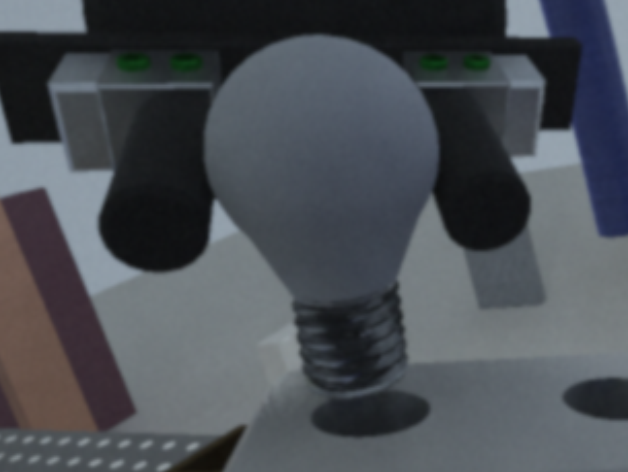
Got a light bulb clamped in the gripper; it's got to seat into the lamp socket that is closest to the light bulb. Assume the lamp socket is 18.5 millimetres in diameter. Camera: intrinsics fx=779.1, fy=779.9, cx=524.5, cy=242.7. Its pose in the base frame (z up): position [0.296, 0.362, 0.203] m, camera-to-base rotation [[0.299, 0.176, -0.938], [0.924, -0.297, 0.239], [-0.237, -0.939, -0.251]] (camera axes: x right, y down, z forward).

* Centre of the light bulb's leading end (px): x=357, y=373
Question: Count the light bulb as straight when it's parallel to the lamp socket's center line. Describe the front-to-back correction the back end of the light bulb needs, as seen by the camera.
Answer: Leaning away from the camera
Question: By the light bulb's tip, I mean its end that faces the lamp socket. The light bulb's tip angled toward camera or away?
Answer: away
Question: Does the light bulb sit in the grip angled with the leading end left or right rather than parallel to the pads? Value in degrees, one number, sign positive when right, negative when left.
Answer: 5.0
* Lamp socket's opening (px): x=371, y=412
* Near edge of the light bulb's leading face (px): x=359, y=398
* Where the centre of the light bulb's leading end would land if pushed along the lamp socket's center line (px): x=358, y=399
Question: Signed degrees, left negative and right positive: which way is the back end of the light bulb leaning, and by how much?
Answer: -4.5°
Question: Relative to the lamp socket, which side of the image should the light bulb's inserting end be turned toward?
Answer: Left
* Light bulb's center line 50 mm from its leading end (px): x=312, y=60
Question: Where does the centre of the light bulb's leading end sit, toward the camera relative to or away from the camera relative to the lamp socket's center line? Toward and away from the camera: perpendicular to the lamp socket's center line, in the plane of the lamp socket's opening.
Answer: Away
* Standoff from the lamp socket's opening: 4.5 mm
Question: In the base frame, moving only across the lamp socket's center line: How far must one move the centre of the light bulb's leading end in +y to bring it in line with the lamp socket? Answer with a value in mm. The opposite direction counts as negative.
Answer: 1.4
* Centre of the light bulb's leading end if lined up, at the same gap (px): x=370, y=385
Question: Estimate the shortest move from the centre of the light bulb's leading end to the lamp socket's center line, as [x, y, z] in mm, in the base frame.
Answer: [5.8, 1.4, -0.3]
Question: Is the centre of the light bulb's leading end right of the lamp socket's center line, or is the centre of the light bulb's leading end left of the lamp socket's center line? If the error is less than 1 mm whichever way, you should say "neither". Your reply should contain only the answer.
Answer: Left
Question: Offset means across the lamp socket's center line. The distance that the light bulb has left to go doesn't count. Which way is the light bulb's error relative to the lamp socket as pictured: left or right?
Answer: Left
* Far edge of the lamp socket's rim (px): x=370, y=390
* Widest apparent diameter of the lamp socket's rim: 120 px
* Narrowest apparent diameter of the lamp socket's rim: 46 px
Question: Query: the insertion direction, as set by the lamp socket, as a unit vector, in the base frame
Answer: [0.00, -0.24, -0.97]
